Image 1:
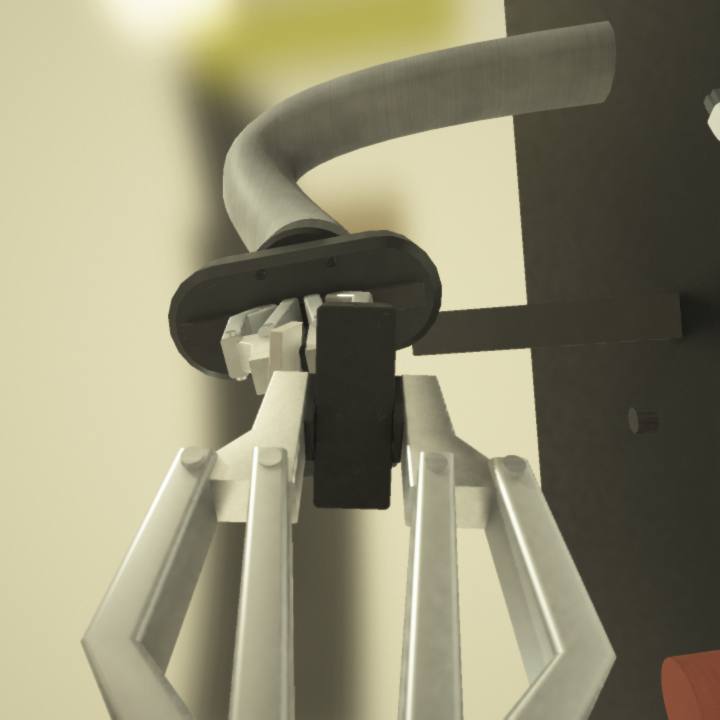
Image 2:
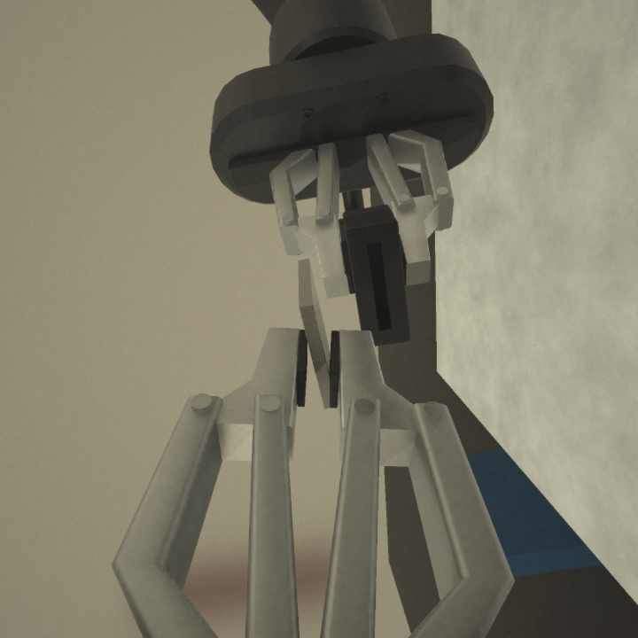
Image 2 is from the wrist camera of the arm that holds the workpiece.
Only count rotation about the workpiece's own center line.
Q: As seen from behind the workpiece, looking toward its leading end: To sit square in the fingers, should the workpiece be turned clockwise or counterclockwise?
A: Clockwise
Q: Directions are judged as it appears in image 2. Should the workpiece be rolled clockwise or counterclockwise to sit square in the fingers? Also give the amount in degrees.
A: Clockwise, 13°
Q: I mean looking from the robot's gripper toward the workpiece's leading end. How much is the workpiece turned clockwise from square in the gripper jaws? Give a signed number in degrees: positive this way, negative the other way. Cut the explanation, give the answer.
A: -13
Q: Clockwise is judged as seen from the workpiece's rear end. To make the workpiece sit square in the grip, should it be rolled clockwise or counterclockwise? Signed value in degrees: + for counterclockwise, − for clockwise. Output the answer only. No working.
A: -13
